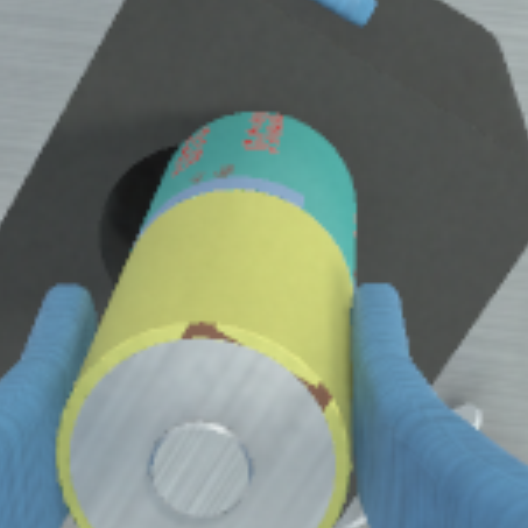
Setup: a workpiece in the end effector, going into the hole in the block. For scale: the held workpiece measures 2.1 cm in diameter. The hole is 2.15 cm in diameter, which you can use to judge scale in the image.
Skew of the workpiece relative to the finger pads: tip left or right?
Right

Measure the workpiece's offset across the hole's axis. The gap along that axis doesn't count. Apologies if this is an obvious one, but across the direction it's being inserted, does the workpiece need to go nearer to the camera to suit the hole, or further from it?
further

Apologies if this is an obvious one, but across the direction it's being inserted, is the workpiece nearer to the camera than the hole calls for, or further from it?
nearer

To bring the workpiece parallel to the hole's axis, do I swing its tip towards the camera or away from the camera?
Towards

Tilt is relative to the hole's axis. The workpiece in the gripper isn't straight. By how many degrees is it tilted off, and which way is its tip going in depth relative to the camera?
2.3°, tip away from the camera

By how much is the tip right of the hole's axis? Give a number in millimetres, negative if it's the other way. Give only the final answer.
+5.5

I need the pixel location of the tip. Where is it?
(257, 208)

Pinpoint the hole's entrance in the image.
(197, 240)

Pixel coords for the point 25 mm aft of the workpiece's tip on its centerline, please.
(242, 277)

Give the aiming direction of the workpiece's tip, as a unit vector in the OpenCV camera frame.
[0.06, -0.36, 0.93]

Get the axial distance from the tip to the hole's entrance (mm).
1.9

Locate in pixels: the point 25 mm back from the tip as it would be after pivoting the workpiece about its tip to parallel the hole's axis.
(243, 288)

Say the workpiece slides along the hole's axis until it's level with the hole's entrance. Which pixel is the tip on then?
(258, 203)
